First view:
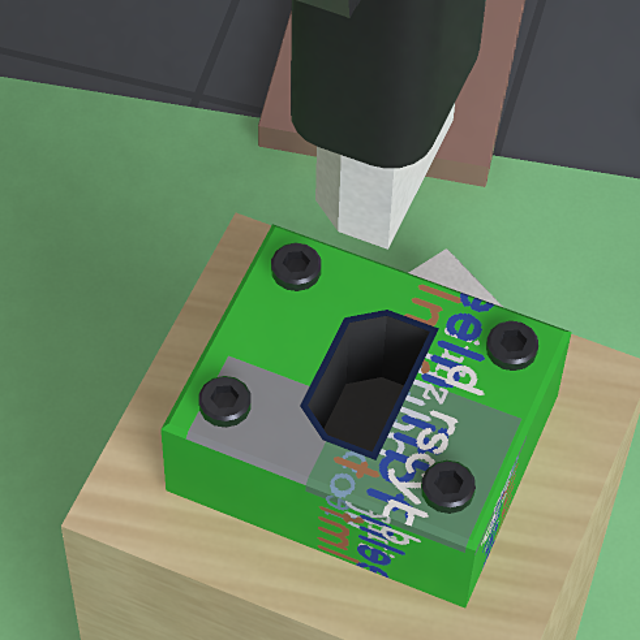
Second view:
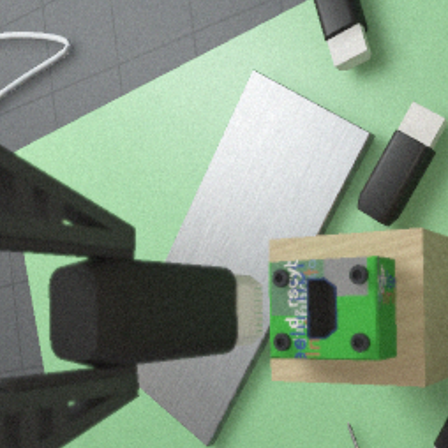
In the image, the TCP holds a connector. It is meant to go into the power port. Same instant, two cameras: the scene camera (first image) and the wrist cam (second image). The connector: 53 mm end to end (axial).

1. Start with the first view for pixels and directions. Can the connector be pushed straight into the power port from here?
Yes. It's lined up and straight, so guide it straight in.
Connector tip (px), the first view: (380,170)
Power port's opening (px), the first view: (365,377)
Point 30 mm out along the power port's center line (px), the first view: (376,225)
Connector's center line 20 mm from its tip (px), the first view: (388,39)
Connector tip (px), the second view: (248,310)
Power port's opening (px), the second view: (321,308)
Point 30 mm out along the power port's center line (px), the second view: (268,309)
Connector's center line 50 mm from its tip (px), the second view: (86,312)
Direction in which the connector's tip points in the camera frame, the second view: [0.42, -0.01, 0.91]
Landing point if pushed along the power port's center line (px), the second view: (321,308)
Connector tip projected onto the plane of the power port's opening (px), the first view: (365,376)
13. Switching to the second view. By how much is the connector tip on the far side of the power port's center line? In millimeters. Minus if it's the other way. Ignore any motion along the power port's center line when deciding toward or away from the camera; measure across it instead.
0
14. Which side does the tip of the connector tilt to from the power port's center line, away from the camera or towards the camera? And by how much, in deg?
0°
